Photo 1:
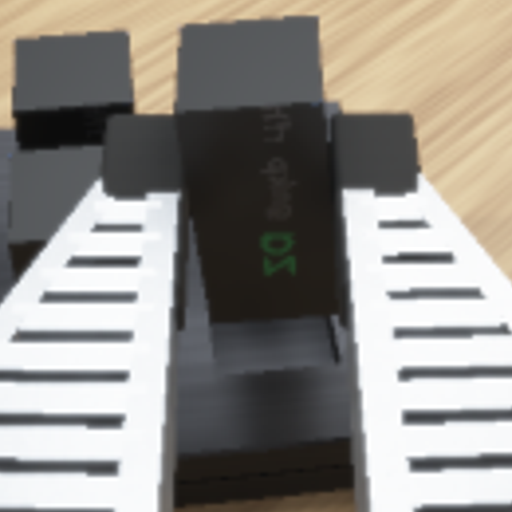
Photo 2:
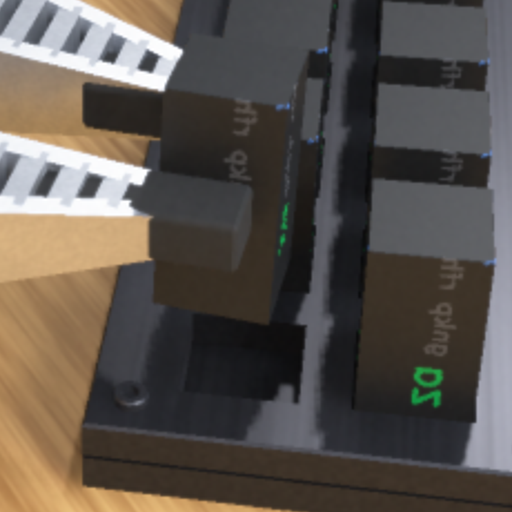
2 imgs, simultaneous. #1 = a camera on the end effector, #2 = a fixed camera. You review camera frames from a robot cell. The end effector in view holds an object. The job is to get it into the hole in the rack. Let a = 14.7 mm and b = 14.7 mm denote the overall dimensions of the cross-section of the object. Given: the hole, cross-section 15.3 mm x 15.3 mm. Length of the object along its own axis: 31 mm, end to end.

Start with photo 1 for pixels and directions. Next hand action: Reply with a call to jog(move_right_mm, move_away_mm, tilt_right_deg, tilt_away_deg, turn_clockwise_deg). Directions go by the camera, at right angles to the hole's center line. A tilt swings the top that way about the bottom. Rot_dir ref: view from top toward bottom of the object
jog(-0.4, 3.1, 5, -1, -7)

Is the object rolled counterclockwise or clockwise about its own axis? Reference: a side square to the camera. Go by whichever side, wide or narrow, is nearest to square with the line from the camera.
Clockwise
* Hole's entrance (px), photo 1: (271, 322)
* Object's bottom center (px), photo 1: (274, 273)
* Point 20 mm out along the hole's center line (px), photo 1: (270, 208)
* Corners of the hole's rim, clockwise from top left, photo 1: (204, 282), (322, 271), (341, 363), (215, 375)
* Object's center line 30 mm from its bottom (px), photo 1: (249, 69)
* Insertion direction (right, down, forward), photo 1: [0.01, 0.78, 0.63]
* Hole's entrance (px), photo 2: (244, 357)
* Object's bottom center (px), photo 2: (222, 281)
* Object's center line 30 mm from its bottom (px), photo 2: (237, 76)
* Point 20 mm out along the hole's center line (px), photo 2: (249, 237)
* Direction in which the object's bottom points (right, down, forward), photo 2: [0.00, 0.87, 0.49]
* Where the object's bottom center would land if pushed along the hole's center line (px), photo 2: (220, 354)
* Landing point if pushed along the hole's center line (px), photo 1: (274, 341)

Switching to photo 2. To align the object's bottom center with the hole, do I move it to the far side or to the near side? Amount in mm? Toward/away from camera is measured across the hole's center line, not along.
Near side, 0.2 mm
